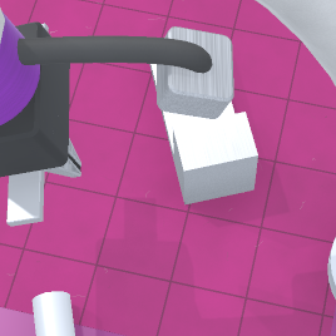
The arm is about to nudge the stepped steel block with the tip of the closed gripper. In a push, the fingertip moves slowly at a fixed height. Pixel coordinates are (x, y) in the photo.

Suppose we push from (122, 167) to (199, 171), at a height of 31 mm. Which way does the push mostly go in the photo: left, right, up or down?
right

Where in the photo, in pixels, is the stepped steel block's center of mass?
(207, 138)

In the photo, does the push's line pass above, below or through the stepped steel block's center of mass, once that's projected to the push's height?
Below it

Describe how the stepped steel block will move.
It slides, and turns counterclockwise by about 15° (seen from above).
